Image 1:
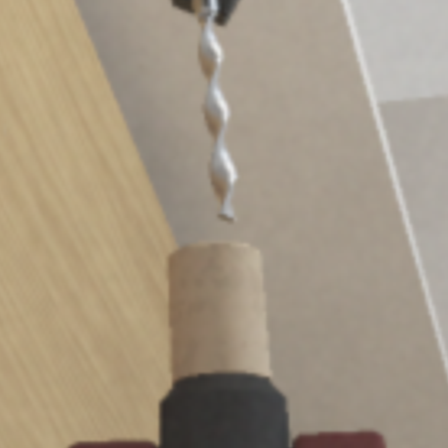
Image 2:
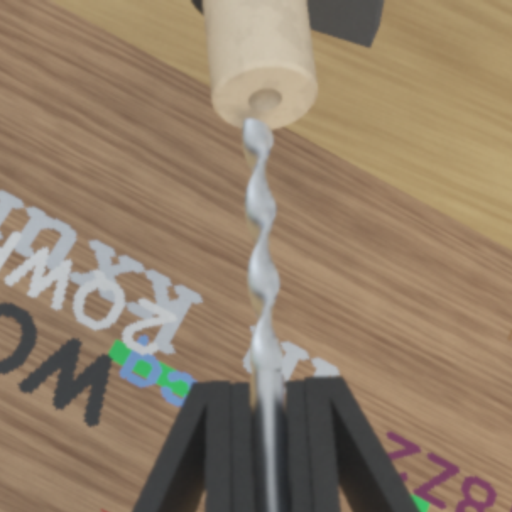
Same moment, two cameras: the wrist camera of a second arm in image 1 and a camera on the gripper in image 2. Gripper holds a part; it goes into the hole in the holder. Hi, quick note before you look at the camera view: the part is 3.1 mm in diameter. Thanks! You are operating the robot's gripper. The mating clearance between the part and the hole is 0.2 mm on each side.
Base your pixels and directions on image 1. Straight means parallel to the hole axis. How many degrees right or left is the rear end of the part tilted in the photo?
2.0° left.

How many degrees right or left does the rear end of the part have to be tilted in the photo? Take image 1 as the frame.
2.0° right.

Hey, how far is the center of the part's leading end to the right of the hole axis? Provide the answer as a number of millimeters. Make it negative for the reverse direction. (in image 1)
1.8

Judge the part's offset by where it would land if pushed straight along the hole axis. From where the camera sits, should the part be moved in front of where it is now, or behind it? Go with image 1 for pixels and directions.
in front

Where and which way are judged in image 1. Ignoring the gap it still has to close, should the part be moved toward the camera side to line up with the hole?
Yes

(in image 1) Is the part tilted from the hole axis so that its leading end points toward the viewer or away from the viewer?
Toward

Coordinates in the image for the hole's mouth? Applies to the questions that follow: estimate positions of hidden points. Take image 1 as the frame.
[213, 254]

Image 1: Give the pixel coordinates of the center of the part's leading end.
[226, 218]

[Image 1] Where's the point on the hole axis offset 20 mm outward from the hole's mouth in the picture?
[203, 85]

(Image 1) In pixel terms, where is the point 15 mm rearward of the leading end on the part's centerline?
[214, 97]

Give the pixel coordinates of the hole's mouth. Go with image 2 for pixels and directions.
[265, 99]

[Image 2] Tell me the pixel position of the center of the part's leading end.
[257, 124]

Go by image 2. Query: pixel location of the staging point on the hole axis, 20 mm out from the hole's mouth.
[284, 274]

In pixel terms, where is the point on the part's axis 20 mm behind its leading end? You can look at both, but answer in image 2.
[264, 309]

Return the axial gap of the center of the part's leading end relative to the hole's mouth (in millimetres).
4.3

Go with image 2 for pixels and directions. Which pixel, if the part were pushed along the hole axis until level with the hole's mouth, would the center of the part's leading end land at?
[253, 88]

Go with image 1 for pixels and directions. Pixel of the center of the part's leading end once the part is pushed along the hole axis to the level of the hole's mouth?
[229, 256]
